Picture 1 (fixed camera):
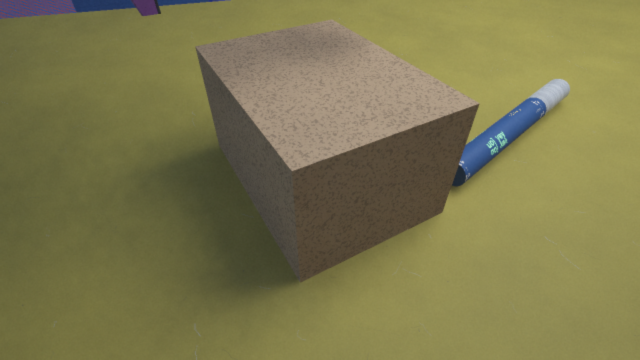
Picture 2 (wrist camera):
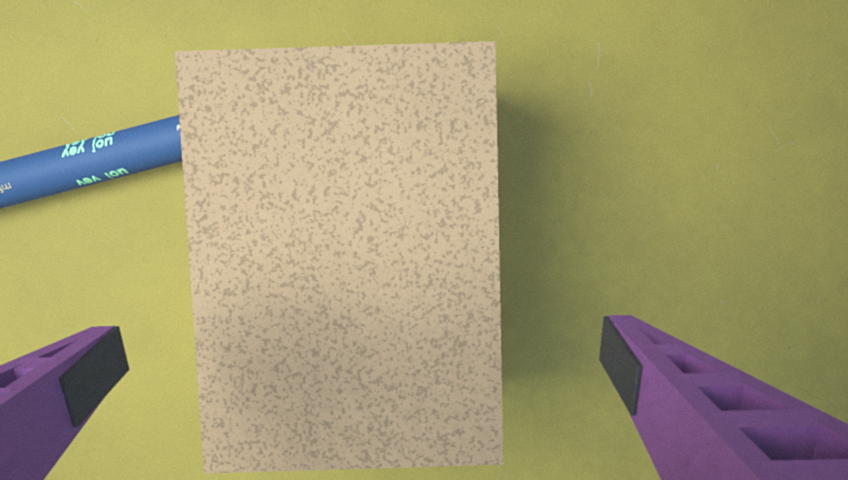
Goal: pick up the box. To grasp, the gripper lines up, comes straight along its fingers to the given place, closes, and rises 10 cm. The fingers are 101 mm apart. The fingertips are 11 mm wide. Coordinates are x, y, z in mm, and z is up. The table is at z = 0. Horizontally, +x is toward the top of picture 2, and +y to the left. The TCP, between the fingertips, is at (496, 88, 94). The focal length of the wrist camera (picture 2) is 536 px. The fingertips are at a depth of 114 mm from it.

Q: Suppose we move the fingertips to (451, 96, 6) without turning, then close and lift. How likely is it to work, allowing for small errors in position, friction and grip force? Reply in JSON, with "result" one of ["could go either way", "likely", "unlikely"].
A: {"result": "could go either way"}

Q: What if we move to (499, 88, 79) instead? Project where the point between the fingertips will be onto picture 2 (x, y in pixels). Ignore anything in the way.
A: (369, 314)

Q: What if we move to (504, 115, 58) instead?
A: (280, 279)

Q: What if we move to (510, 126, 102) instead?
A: (162, 285)

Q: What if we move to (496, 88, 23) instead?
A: (386, 285)
